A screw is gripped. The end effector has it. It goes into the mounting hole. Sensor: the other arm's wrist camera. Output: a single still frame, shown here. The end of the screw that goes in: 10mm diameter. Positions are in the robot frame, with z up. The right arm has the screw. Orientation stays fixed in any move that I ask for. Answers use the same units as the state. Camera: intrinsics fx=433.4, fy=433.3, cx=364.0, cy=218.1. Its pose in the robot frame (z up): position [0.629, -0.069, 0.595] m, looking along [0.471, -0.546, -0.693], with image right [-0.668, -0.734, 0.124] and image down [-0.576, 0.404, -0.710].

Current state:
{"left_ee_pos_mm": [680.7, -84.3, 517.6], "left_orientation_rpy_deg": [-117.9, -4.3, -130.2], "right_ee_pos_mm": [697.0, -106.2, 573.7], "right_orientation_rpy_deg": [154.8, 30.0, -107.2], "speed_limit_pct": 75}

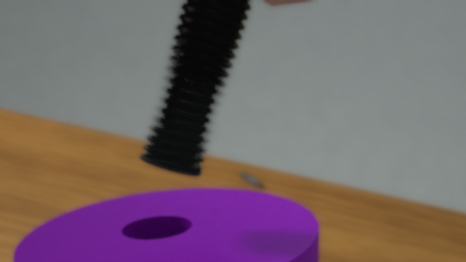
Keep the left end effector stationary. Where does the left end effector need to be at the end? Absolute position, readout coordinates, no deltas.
[680.7, -84.3, 517.6]

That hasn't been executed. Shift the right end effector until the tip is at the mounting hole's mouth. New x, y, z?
[696.8, -101.7, 562.5]

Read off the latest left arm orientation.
[-117.9, -4.3, -130.2]
